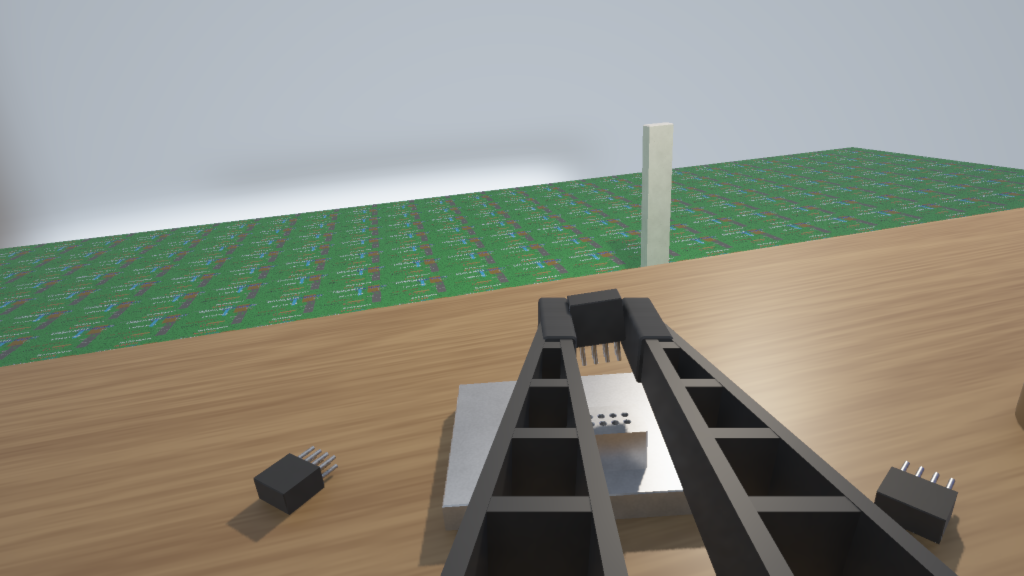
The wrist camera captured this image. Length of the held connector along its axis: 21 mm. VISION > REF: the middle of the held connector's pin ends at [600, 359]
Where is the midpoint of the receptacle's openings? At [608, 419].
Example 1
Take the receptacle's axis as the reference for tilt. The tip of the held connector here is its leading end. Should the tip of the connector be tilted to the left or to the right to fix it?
The tip should be tilted to the left.
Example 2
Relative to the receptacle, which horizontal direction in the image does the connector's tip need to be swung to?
Left
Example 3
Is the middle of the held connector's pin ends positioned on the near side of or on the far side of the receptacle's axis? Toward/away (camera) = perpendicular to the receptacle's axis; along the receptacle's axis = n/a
Far side
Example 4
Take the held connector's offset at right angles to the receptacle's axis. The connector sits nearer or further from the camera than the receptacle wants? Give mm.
Further, 11.4 mm.
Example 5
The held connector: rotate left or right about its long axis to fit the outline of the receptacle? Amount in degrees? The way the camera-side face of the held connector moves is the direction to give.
0.8 degrees right
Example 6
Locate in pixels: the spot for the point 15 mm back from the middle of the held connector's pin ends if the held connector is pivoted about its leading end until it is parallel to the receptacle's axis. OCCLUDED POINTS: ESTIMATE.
[600, 314]
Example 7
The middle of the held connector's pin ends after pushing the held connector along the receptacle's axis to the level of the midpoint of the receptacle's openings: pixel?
[601, 397]
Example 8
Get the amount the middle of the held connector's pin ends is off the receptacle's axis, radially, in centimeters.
1.16
